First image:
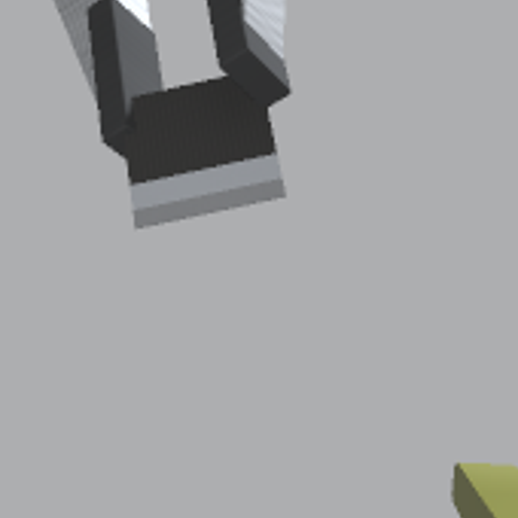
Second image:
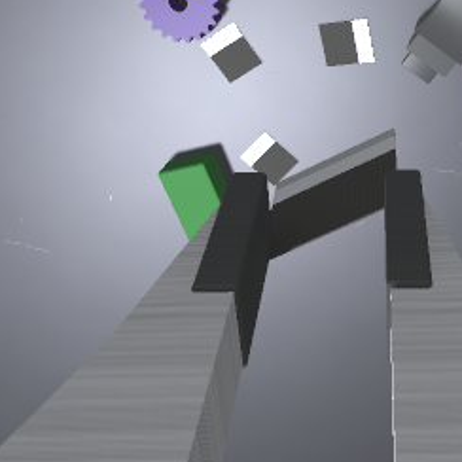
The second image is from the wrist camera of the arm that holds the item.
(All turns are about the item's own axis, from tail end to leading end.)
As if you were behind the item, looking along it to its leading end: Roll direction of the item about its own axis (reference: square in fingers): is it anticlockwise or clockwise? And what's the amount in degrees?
Anticlockwise, 26°

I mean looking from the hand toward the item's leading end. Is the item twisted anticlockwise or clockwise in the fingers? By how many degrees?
Anticlockwise, 26°

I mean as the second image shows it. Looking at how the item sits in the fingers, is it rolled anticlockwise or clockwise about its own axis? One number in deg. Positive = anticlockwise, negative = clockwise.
26

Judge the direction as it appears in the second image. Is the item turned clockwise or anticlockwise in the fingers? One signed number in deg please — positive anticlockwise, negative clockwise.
26
